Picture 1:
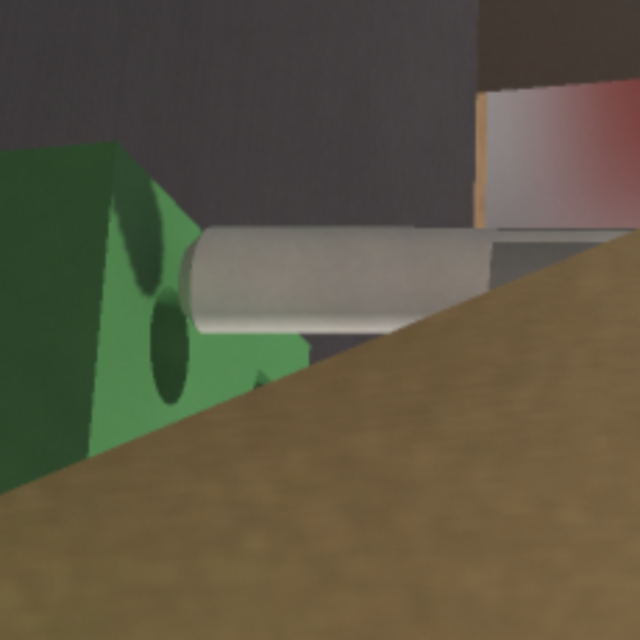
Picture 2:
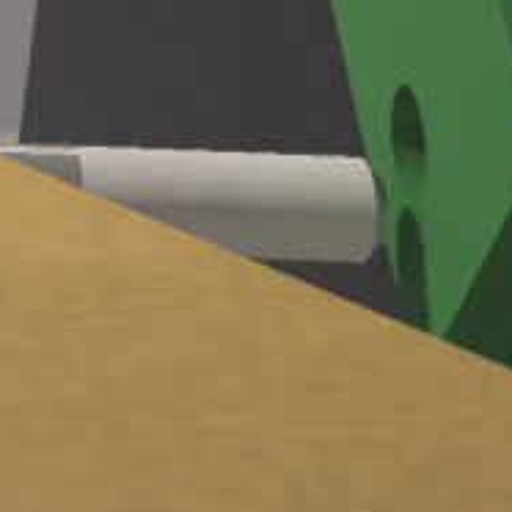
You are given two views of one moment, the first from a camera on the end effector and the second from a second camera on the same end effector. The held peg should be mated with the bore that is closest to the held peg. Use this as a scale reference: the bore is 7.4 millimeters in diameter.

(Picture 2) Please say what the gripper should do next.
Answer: Tilt the held peg's back end 4 degrees toward the bottom of the picture and 4 degrees away from the viewer, pivoting on its leading end. Shift the held peg 4.0 mm toward the top of the picture and 1.4 mm toward the viewer. Then slide it straight in.
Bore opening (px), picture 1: (170, 345)
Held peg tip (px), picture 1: (189, 280)
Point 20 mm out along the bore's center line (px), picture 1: (493, 314)
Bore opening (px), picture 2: (408, 143)
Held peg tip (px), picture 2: (376, 210)
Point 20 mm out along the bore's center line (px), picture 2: (82, 151)
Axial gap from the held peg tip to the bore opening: 1.9 mm
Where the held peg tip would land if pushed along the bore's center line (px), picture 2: (407, 209)
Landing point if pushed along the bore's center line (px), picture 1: (158, 282)
